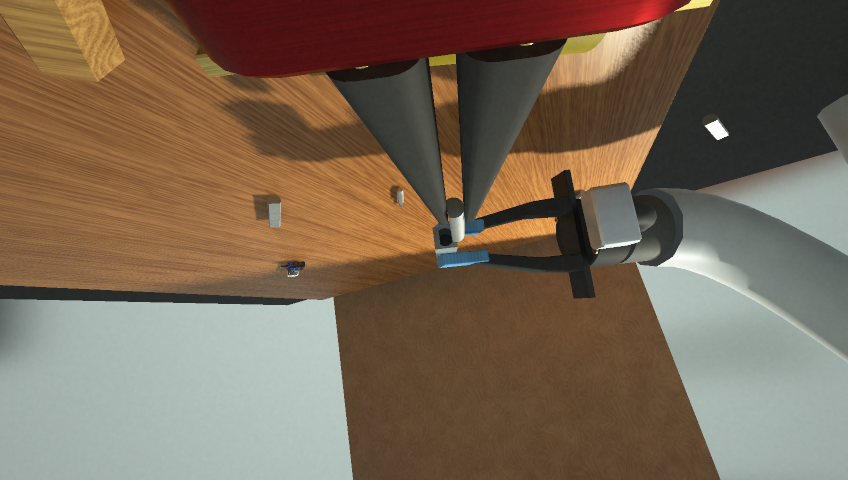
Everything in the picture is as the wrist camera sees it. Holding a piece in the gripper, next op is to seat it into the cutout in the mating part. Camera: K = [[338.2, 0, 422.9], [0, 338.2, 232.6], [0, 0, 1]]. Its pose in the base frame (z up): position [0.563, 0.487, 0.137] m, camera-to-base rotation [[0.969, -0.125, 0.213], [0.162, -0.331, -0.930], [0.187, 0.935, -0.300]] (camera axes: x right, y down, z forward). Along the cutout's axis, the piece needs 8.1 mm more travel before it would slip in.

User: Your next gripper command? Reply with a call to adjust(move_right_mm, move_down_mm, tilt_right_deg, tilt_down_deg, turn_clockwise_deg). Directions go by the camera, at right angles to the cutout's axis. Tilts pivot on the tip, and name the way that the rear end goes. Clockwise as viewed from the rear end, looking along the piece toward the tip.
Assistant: adjust(-6.8, 0.4, 4, 4, 2)

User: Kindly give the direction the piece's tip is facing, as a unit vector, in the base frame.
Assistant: [0.29, -0.96, -0.05]

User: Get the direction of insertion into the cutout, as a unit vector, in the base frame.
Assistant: [0.24, -0.96, -0.12]

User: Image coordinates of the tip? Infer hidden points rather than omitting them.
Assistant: (456, 234)

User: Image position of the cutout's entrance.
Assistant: (445, 237)

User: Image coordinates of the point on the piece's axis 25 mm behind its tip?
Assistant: (454, 223)

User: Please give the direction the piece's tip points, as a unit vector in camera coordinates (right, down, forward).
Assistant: [0.12, 0.24, 0.96]

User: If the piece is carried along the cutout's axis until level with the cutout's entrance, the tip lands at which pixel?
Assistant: (455, 236)

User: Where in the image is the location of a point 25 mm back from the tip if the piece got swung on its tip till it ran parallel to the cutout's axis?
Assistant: (457, 226)
